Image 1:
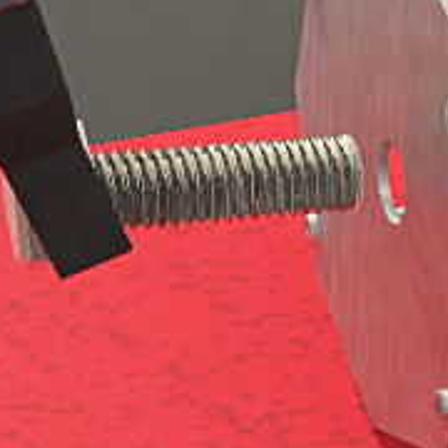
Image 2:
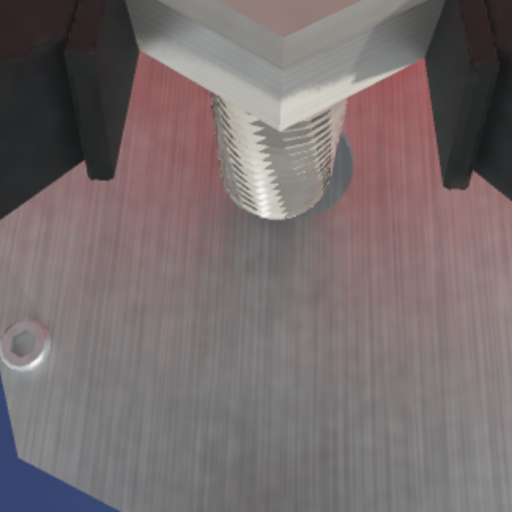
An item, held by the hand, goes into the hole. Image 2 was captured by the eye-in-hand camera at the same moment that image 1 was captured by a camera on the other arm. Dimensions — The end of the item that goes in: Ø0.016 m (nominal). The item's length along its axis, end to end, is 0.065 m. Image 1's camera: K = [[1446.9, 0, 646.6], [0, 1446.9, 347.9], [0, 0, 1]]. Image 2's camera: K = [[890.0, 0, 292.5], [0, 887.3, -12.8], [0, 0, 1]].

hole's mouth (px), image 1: (391,182)
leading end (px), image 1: (351,172)
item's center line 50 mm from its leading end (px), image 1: (94,193)
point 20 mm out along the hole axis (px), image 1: (297,191)
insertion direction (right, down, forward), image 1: [0.88, -0.14, 0.46]
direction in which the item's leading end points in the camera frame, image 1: [0.88, -0.13, 0.46]
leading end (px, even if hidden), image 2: (276,166)
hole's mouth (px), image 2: (296,160)
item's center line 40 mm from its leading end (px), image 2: (281,38)
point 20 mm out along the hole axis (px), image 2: (301,109)
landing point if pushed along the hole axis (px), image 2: (275,187)
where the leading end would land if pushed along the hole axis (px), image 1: (396,168)
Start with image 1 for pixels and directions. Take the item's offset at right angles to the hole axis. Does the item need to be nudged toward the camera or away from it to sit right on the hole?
Away from it
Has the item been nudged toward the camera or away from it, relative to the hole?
Toward it
